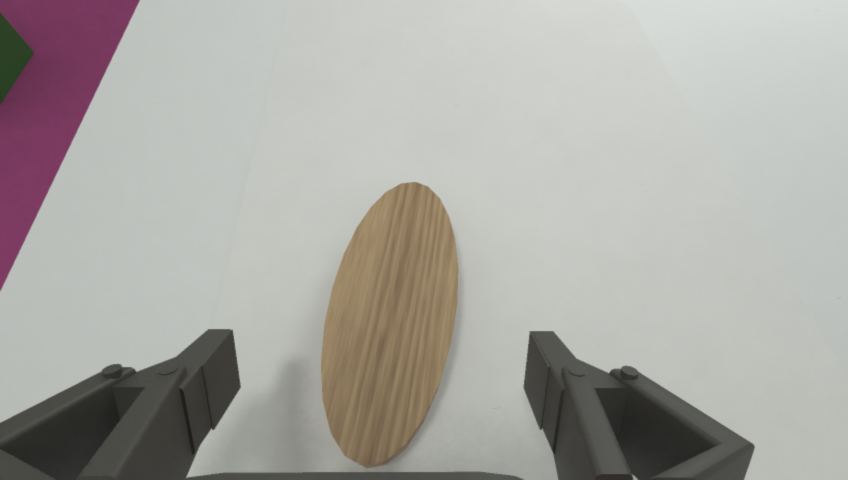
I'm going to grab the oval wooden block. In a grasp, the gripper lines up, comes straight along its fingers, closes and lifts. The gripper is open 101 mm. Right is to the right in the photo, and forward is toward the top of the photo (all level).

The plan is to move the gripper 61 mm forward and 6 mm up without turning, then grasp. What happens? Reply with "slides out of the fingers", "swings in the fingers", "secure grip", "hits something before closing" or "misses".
misses

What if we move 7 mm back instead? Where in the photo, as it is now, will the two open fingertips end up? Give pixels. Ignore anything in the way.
(232, 379) and (529, 380)

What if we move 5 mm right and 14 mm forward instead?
(260, 321) and (535, 323)

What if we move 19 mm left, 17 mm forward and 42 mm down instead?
(238, 346) and (459, 347)

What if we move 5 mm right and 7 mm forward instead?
(257, 340) and (538, 342)
